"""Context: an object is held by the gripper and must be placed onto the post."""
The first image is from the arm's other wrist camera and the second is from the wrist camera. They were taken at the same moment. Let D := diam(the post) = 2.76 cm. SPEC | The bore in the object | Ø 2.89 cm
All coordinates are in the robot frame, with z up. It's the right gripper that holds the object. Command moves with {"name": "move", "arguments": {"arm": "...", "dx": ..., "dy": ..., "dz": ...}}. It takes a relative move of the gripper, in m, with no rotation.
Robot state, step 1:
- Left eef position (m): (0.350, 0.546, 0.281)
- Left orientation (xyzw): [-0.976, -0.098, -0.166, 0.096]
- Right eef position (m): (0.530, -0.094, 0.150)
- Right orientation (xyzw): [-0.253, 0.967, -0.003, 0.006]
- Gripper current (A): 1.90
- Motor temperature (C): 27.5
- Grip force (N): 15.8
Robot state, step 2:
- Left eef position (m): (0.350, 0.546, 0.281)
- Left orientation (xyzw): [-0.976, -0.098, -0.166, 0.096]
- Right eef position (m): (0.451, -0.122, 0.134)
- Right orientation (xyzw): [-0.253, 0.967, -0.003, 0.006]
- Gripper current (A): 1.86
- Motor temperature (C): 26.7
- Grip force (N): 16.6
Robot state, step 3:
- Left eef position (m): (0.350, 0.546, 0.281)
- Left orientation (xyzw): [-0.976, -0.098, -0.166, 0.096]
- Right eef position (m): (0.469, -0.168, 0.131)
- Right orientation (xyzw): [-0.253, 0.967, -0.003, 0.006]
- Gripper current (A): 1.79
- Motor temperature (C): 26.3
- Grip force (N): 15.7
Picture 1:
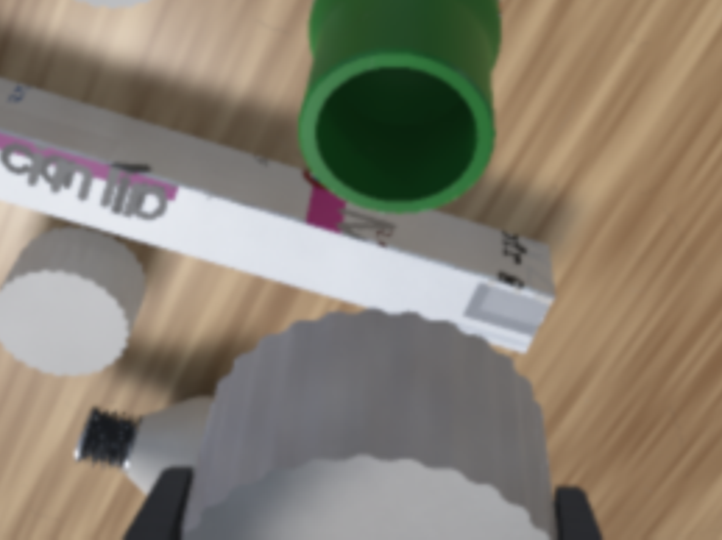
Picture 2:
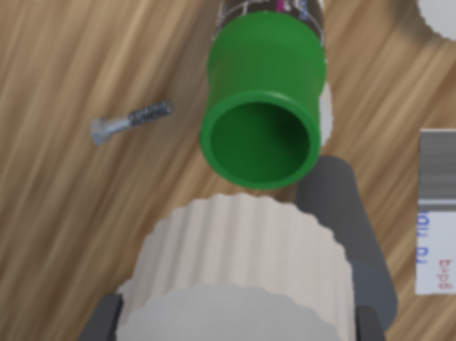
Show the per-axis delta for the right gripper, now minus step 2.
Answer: (0.018, -0.046, -0.003)
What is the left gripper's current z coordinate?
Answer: 0.281 m
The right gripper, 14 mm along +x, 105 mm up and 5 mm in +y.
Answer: {"name": "move", "arguments": {"arm": "right", "dx": 0.014, "dy": 0.005, "dz": 0.105}}
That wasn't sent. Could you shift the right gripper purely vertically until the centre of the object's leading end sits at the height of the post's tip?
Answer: {"name": "move", "arguments": {"arm": "right", "dx": 0.000, "dy": 0.000, "dz": -0.040}}
